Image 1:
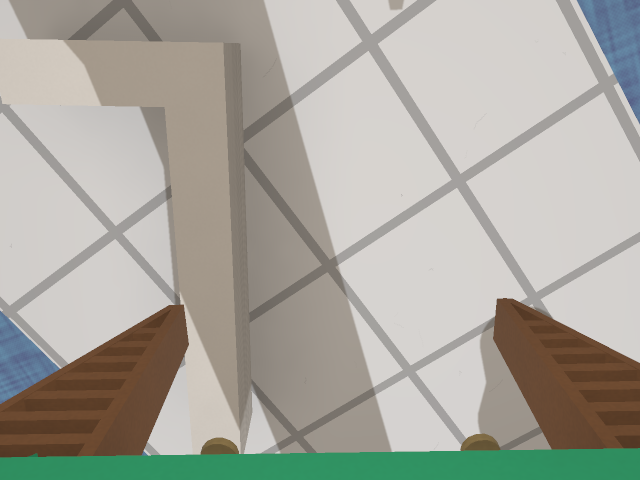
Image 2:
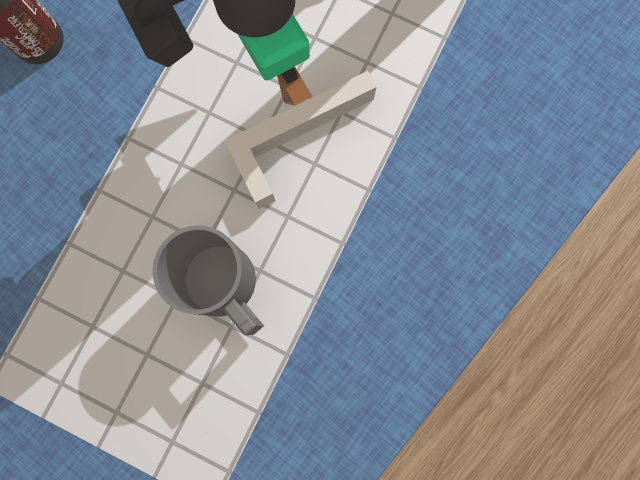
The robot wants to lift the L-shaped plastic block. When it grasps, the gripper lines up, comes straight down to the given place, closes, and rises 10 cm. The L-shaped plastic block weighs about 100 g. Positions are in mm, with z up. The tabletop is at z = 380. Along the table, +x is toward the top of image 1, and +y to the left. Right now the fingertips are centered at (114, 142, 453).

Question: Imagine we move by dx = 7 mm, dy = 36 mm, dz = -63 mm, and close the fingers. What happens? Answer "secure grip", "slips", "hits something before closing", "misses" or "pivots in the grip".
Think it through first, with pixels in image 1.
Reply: Open fingertips: (126, 221) and (341, 216)
Their height above the table: 10 mm
Way in: clear.
The fingers overlap it by 22 mm from their tips.
Width at the pads: 17 mm
Once gripped, the pads press on it head-on.
Weight: about 100 g
Center of mass: (190, 223), 7 mm horizontally from the middle of where it's gripped
The pads can hold that.
Answer: secure grip

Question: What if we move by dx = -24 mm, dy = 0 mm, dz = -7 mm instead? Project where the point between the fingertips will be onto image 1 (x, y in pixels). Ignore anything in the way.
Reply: (338, 386)
